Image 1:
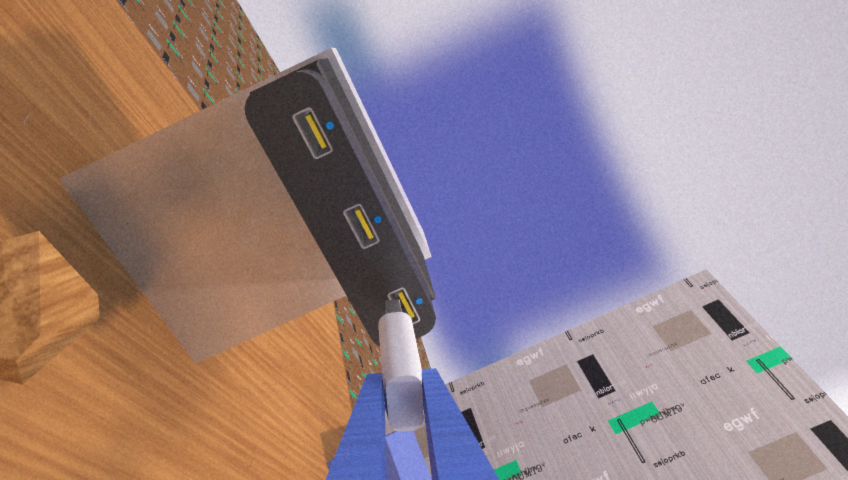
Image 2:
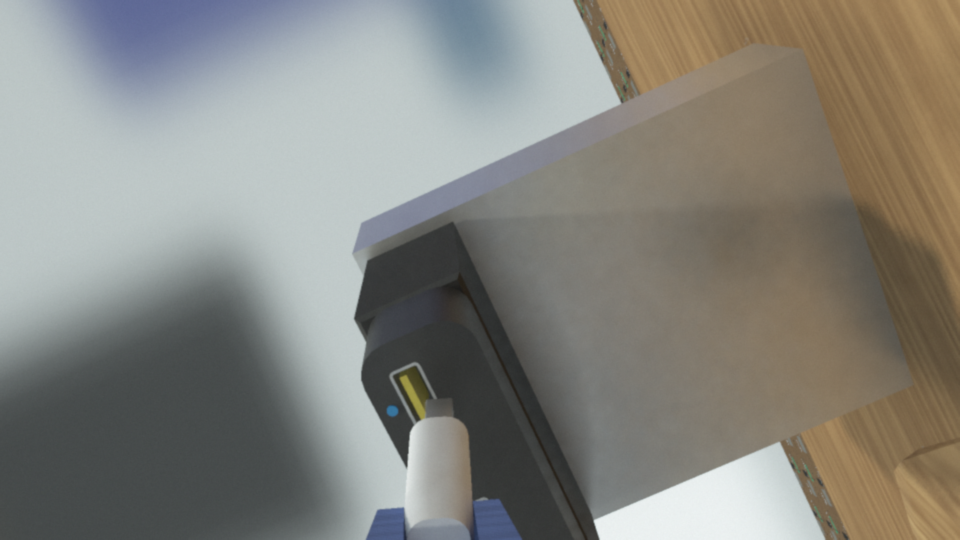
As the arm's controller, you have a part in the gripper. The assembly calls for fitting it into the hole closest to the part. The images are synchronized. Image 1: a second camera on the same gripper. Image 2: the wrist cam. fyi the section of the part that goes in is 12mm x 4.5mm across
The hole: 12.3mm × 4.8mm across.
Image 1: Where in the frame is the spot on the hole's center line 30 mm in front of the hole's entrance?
x=412, y=361
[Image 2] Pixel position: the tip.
x=441, y=430
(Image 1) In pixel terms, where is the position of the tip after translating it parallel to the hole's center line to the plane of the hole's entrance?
x=391, y=303
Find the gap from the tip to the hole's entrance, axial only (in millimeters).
9
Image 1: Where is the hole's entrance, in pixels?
x=404, y=307
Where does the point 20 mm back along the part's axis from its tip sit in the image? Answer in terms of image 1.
x=398, y=354
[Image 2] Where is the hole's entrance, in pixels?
x=418, y=398
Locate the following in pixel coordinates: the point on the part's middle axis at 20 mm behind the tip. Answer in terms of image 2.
x=441, y=490
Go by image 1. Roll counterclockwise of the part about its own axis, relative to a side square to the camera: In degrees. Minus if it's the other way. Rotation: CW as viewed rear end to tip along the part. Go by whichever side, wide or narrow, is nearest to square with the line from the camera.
-3
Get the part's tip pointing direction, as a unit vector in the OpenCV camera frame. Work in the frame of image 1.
[-0.12, -0.34, 0.93]
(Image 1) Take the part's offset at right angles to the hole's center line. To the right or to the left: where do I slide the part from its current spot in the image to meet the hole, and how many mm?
To the right, 4 mm
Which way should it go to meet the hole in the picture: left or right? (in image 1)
Right
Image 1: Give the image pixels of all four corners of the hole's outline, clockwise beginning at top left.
x=388, y=295, x=402, y=288, x=419, y=320, x=405, y=326
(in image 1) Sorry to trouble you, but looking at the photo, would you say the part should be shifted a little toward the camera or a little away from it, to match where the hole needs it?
away
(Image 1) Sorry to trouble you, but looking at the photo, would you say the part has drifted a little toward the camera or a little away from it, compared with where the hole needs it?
toward
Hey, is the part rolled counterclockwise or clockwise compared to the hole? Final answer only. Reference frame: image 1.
clockwise
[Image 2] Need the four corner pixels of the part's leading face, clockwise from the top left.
x=425, y=398, x=452, y=397, x=456, y=461, x=430, y=463
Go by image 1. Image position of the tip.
x=393, y=317
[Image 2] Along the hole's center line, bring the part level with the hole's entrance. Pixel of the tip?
x=440, y=407
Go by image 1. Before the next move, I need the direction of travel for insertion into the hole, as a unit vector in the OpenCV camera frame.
[-0.11, -0.34, 0.93]
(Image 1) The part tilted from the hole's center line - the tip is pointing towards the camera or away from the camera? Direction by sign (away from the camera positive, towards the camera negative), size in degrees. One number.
0
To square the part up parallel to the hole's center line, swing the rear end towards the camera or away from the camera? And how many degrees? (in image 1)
0 degrees
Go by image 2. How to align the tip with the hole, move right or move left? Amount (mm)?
4 mm left
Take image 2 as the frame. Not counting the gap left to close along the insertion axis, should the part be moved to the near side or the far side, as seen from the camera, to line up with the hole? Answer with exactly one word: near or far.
near
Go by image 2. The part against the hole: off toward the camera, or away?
away
